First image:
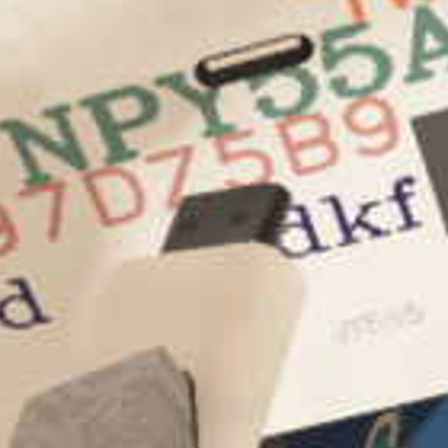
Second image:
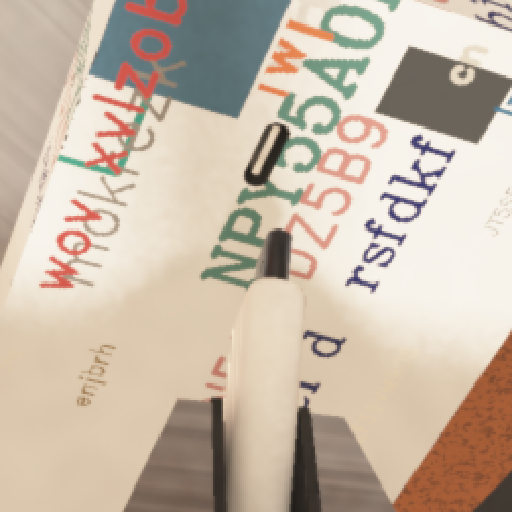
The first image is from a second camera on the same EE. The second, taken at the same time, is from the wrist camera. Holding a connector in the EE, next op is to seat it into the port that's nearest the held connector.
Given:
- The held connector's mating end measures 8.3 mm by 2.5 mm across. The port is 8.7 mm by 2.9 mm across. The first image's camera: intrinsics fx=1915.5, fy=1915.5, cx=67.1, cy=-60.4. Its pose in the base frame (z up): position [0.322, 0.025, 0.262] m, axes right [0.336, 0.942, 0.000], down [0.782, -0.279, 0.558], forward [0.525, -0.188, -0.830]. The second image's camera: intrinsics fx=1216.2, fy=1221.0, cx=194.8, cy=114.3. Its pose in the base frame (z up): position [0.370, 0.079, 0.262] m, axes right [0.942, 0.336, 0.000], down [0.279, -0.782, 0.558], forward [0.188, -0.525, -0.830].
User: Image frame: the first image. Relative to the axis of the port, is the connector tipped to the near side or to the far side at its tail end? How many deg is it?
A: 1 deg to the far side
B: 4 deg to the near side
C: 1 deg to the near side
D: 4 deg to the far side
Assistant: D

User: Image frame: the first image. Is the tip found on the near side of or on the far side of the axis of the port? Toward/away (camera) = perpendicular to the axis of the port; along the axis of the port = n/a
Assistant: far side

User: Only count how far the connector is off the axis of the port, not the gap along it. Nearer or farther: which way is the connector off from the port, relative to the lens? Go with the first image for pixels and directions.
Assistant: Farther

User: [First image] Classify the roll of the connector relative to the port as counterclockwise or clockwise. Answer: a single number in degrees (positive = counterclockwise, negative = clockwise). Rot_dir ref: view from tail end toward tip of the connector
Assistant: 10

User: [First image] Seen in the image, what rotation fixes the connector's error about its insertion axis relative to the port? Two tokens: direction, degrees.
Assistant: clockwise 10

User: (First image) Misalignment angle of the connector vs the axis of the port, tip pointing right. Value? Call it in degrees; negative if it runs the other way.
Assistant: 20

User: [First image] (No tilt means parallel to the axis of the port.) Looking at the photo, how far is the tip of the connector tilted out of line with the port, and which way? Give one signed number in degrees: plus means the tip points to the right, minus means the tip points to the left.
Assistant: 20°

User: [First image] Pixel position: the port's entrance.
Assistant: [254, 60]

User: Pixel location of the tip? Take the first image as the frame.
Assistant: [236, 199]

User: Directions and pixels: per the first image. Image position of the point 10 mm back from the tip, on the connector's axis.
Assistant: [193, 315]

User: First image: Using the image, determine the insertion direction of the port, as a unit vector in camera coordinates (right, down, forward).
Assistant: [0.00, -0.56, 0.83]

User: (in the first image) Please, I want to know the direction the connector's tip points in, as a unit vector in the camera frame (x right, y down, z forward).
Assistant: [0.33, -0.61, 0.72]

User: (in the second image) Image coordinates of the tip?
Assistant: [274, 248]

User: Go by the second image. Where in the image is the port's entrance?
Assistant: [266, 155]

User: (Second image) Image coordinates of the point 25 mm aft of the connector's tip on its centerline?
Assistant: [250, 494]

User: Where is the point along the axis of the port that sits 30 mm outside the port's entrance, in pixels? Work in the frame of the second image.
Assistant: [283, 358]

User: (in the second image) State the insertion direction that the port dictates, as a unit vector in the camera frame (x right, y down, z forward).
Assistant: [0.00, -0.56, 0.83]

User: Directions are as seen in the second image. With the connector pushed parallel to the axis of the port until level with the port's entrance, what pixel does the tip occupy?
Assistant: [268, 176]

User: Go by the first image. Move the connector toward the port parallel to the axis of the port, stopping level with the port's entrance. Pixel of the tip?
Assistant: [224, 83]

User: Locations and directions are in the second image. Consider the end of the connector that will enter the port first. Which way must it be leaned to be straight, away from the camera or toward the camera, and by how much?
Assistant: Away from the camera, 18°

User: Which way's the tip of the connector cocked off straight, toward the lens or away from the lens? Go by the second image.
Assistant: Toward
